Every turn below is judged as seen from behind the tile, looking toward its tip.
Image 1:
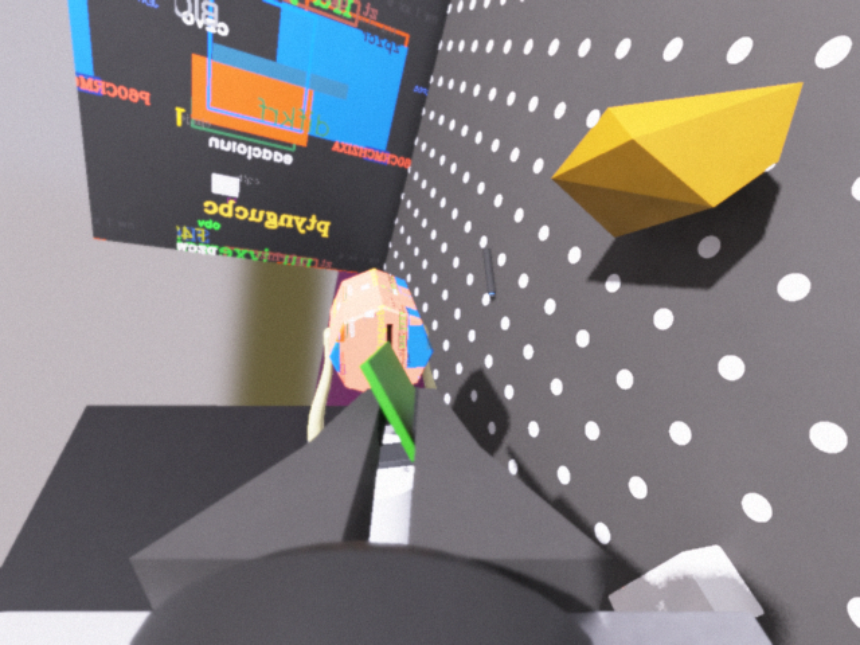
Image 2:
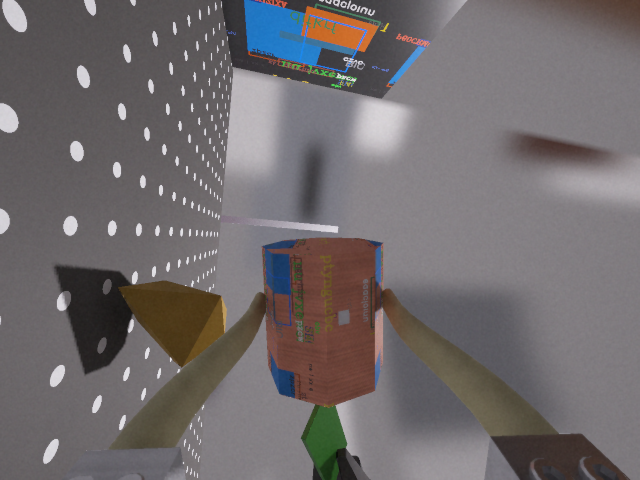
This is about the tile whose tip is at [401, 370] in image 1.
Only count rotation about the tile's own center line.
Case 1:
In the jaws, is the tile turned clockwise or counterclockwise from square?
Counterclockwise
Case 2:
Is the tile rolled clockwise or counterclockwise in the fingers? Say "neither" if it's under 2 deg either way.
Counterclockwise
